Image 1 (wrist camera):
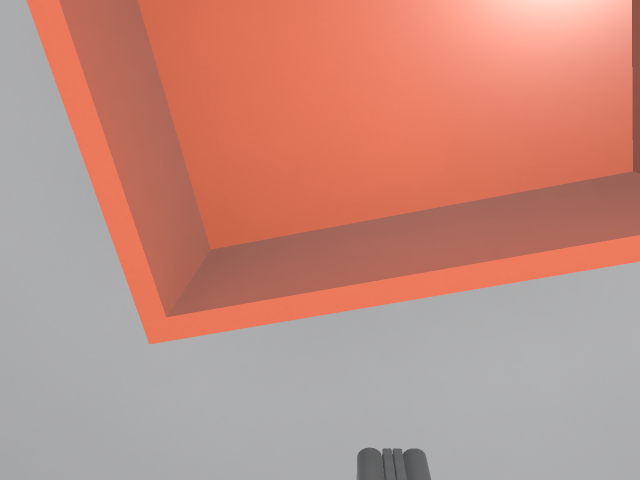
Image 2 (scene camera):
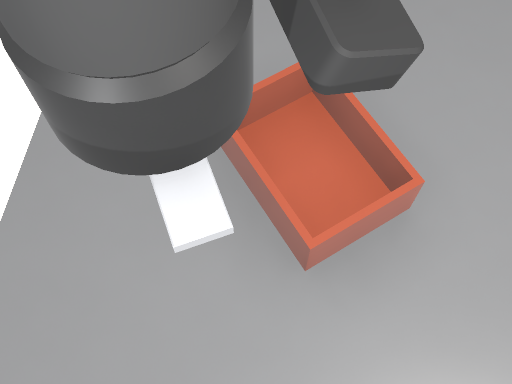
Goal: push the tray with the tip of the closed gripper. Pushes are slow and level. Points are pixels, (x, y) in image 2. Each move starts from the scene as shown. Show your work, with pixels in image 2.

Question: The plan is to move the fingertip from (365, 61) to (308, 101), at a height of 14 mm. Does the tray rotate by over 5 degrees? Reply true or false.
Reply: Center of mass: (311, 161)
Looking along the push, its line passes 29 mm right of the center of mass.
Pushing on the right turns it counterclockwise.
Answer: true

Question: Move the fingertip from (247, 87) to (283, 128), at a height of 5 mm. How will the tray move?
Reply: Center of mass: (311, 161)
Looking along the push, its line passes 4 mm left of the center of mass.
That leaves almost no lever to turn it.
Answer: It slides along with almost no turn.

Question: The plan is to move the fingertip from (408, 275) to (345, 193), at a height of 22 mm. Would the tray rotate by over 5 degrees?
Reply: Center of mass: (311, 161)
The line of the push goes through the center of mass.
That leaves almost no lever to turn it.
Answer: No.

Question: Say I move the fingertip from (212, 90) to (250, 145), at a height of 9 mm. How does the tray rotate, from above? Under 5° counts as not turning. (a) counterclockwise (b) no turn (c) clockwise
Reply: Center of mass: (311, 161)
Looking along the push, its line passes 21 mm right of the center of mass.
Pushing on the right turns it counterclockwise.
Answer: a

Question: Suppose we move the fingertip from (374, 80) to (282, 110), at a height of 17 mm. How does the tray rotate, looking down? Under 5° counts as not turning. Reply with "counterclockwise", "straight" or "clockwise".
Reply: Center of mass: (311, 161)
Looking along the push, its line passes 31 mm right of the center of mass.
Pushing on the right turns it counterclockwise.
Answer: counterclockwise
